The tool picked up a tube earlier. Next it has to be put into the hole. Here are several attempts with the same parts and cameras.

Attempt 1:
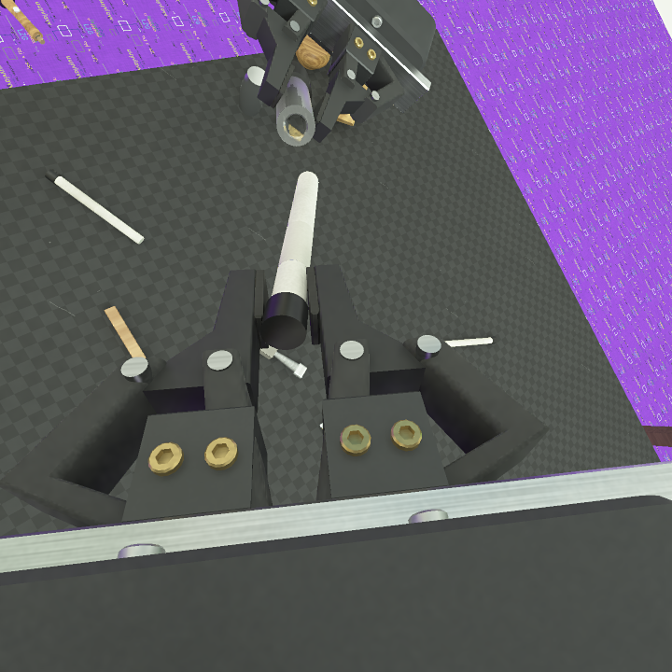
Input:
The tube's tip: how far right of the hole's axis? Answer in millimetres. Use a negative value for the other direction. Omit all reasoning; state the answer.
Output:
2.3

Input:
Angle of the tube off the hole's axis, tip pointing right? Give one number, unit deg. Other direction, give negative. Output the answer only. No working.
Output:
6

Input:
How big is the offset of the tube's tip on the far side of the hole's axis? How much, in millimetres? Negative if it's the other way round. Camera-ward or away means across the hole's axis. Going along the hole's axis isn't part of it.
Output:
10.3

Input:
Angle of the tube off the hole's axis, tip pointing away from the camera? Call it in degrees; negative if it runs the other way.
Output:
7
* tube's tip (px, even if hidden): [308, 181]
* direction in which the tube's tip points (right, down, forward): [0.00, -0.65, 0.76]

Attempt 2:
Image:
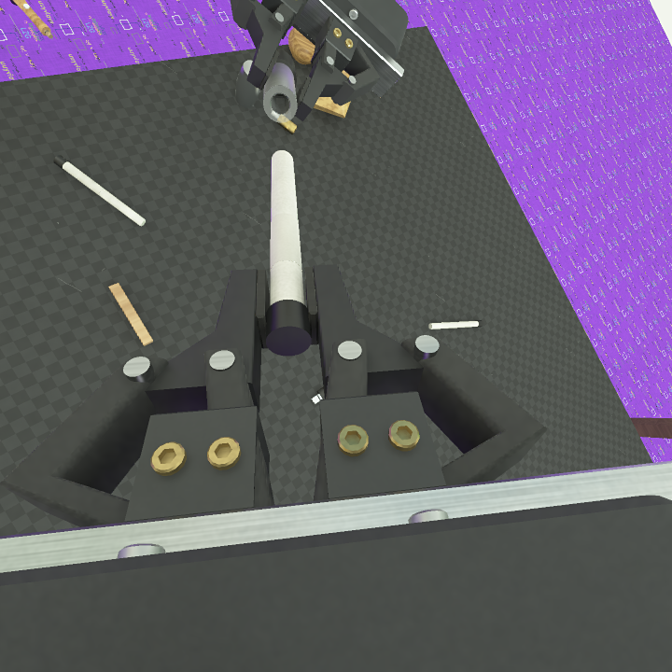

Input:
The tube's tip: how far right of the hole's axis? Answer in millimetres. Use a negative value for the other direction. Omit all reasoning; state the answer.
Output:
0.0

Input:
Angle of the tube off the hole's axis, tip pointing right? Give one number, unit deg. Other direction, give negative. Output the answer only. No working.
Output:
0

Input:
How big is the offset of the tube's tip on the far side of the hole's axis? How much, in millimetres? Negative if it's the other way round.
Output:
0.0

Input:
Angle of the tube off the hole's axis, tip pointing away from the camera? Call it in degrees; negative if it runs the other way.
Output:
0
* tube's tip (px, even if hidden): [282, 160]
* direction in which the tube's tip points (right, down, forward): [-0.11, -0.73, 0.67]

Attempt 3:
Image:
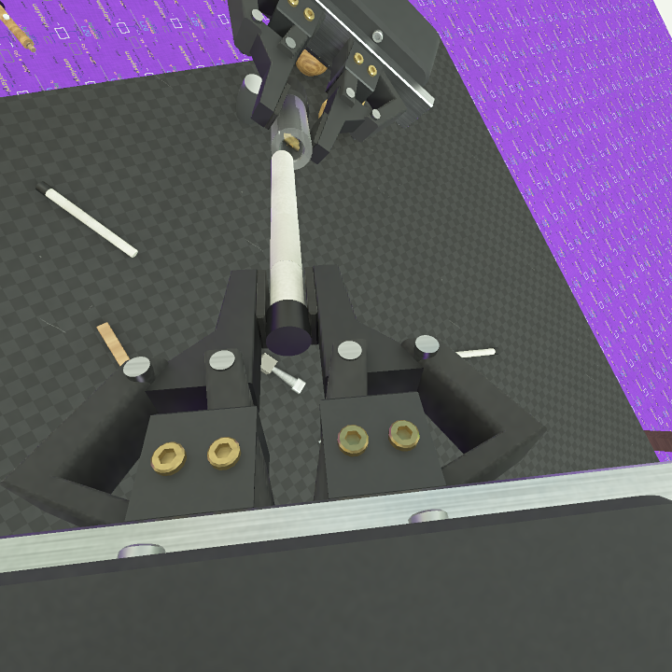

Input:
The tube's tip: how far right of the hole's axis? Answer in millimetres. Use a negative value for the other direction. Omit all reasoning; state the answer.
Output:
-3.9

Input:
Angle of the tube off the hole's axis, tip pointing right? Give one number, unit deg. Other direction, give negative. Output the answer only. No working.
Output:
0

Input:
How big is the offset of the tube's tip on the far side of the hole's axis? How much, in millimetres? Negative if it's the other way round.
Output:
-0.8

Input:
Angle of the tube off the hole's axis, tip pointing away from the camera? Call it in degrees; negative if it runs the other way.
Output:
0
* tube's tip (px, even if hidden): [282, 160]
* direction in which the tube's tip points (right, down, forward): [-0.11, -0.73, 0.67]

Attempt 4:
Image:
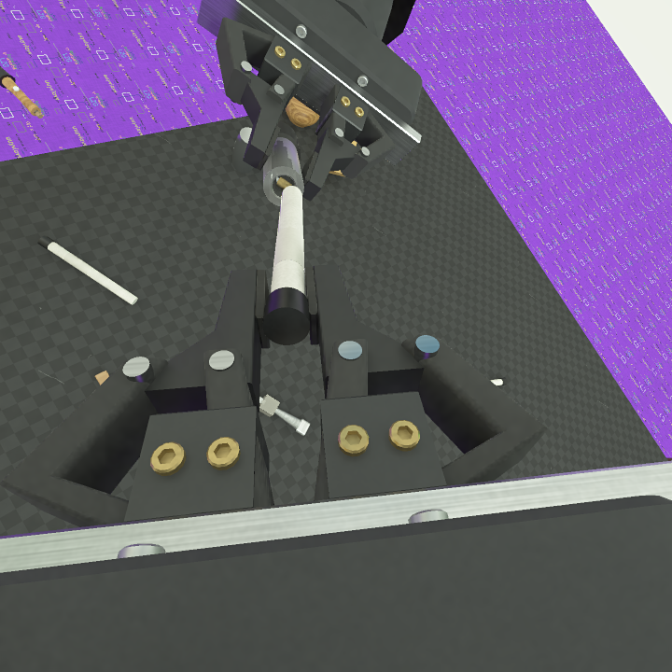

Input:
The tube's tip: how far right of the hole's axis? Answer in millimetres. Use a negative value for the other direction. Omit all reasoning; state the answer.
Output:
2.9

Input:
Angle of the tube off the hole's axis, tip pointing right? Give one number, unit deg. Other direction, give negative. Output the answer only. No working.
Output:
3

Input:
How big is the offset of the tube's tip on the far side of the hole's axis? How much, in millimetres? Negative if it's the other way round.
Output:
2.2

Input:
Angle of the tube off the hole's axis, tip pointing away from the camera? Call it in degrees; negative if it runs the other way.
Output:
5
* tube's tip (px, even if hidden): [292, 195]
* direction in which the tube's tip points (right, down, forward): [-0.08, -0.59, 0.80]

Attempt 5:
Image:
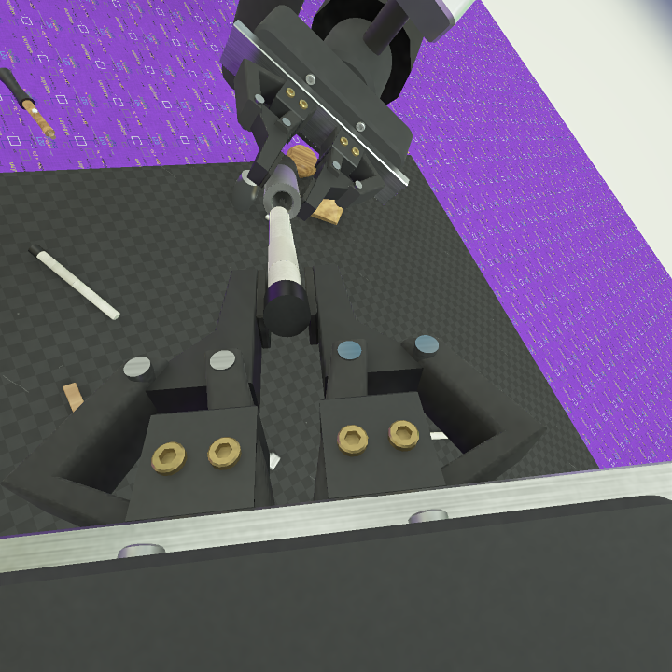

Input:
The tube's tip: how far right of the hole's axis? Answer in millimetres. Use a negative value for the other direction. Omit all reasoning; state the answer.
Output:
-1.5

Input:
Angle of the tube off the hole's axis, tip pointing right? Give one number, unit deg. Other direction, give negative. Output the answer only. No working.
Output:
-1

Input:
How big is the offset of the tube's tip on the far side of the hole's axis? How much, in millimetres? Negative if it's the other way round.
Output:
1.9

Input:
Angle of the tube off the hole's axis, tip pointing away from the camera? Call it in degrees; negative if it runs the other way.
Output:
4
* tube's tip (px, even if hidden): [279, 216]
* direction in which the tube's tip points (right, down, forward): [-0.15, -0.49, 0.86]

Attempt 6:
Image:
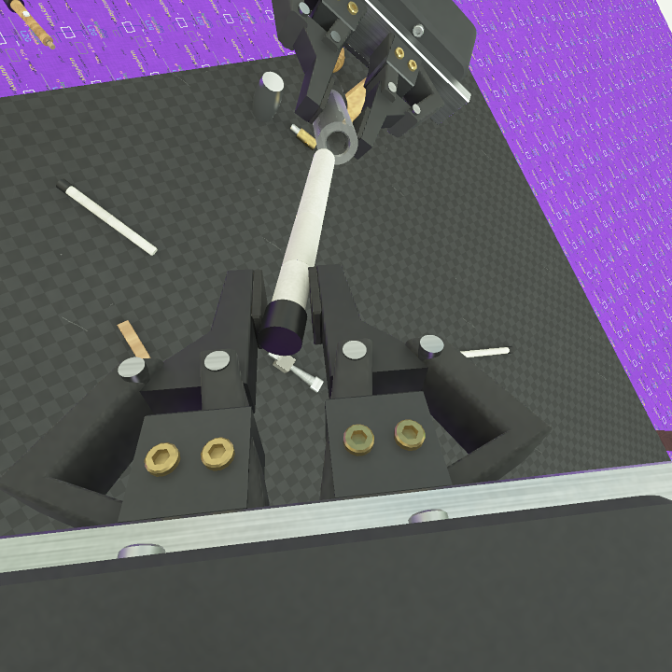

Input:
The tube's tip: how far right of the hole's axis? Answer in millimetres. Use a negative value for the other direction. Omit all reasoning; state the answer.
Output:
-6.3

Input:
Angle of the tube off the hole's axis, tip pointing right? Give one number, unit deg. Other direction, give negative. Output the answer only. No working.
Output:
11
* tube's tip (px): [324, 158]
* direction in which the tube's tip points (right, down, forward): [0.08, -0.74, 0.67]
